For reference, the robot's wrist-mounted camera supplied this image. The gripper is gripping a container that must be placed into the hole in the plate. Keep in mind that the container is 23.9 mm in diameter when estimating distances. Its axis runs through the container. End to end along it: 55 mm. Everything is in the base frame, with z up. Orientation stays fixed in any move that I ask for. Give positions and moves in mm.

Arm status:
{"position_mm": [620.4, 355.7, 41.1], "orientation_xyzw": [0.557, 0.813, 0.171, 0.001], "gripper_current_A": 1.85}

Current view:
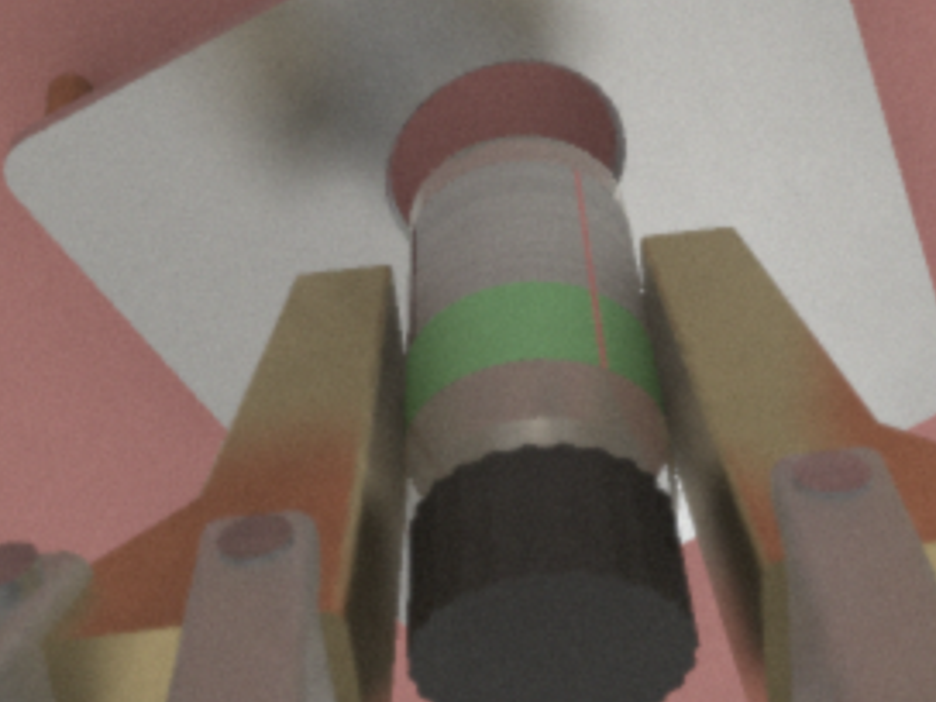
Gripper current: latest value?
1.85 A

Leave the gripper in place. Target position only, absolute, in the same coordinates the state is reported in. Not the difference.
[620.4, 355.7, 41.1]
